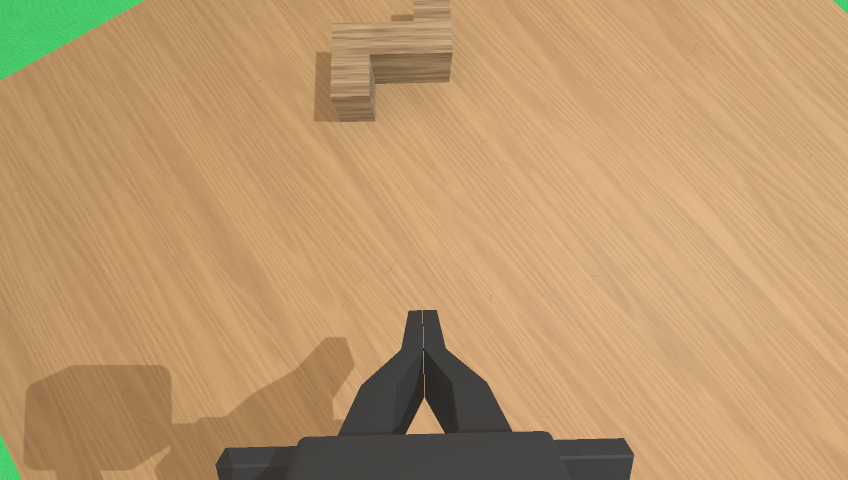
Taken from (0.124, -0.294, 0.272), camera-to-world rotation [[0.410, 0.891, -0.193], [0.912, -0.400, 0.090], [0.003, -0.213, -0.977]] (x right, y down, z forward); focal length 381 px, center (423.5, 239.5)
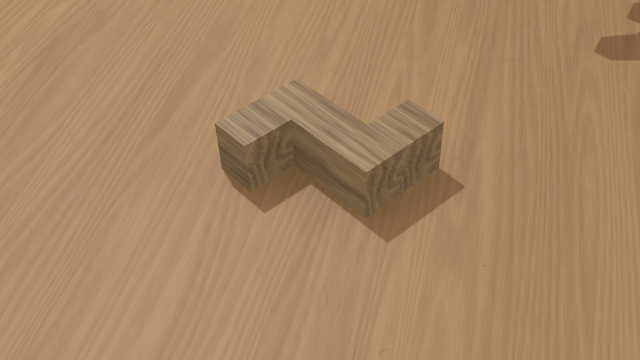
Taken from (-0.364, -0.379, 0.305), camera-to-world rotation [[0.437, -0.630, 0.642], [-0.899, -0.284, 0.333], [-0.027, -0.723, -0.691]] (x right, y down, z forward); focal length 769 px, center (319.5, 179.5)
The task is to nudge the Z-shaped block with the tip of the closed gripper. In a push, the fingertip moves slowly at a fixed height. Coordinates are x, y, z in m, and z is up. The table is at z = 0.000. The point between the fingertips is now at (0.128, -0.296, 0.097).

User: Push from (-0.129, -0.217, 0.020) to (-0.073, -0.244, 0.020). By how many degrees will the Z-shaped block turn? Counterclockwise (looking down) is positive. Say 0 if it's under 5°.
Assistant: 14
